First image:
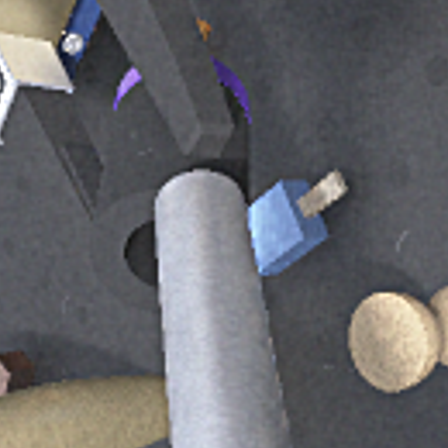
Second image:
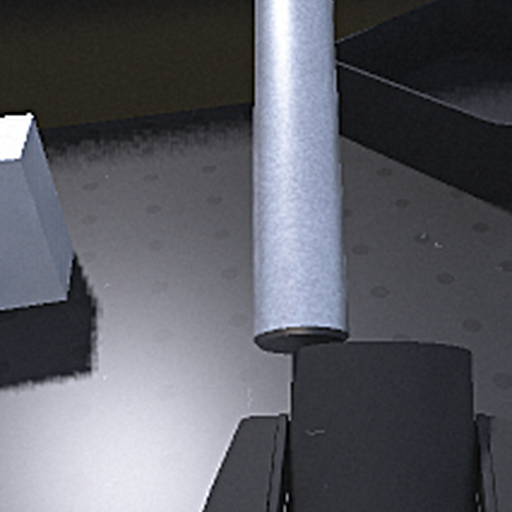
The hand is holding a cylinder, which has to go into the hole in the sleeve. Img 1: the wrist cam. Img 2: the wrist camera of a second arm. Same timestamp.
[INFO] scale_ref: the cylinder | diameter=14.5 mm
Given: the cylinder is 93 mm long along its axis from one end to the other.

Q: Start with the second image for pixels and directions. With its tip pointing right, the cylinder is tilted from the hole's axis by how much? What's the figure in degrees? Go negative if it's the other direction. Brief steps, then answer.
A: Tip at (301, 344)
50 mm back along its center line: (295, 69)
If it were straight, that would be at (312, 54)
The difference has a component of 18.2 px left
At about 5.67 px/mm, that's 18.2 / 5.67 = 3.2 mm
Its back end leans asin(3.2 / 50) = 4° that way, so its tip points right
Final answer: +4
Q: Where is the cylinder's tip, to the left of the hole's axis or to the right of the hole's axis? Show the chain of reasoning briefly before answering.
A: Tip at (301, 344), hole at (382, 354)
Gap along the axis ≈ 1.4 mm
Pushed straight in, it lands at (301, 353)
Its miss has a component of 80.7 px left
Scale that way ≈ 6.65 px/mm
Offset = 80.7 / 6.65 = 12.1 mm
Final answer: Left
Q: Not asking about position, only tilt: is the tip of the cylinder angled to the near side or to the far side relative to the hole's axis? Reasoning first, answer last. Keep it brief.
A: Tip at (301, 344)
50 mm back along its center line: (295, 69)
If it were straight, that would be at (312, 54)
The difference has a component of 13.8 px to the far side
At about 2.92 px/mm, that's 13.8 / 2.92 = 4.7 mm
Its back end leans asin(4.7 / 50) = 5° that way, so its tip points to the near side
Final answer: Near side
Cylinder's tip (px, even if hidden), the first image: (199, 207)
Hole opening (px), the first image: (169, 255)
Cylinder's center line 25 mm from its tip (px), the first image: (213, 307)
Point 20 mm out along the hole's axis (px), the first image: (162, 336)
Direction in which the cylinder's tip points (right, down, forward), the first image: [-0.12, -0.67, 0.73]
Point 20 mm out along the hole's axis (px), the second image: (382, 227)
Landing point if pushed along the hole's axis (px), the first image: (200, 201)
